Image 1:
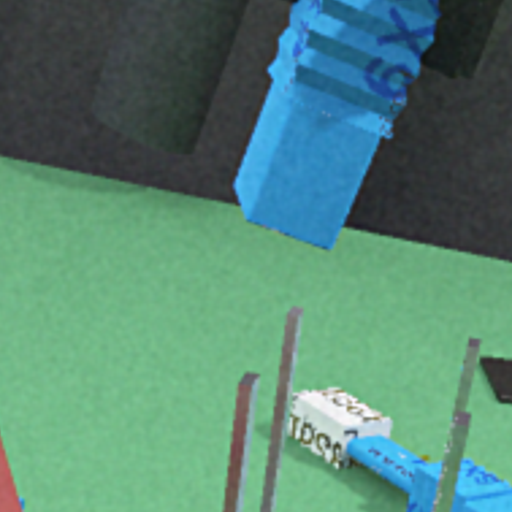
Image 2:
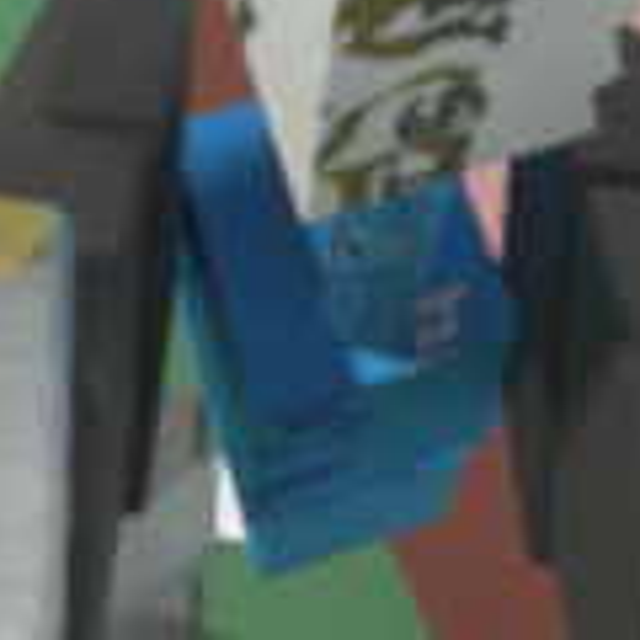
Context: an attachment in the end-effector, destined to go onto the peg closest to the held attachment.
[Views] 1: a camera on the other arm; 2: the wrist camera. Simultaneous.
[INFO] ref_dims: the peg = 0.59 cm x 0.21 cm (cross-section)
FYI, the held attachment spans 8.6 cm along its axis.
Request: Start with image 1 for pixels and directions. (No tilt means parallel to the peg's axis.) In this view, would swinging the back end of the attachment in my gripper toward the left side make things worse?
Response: No
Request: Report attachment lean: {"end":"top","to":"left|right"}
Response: {"end":"top","to":"right"}
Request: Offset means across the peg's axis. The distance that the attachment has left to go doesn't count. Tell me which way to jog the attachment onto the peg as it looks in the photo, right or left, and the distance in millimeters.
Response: Left, 1.6 millimeters
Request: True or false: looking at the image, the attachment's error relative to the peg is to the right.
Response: True
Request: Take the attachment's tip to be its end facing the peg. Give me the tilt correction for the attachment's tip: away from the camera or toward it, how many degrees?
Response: Toward the camera, 2°
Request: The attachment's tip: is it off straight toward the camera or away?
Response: Away, by 2°.
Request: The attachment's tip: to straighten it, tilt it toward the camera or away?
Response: Toward, by 2°.
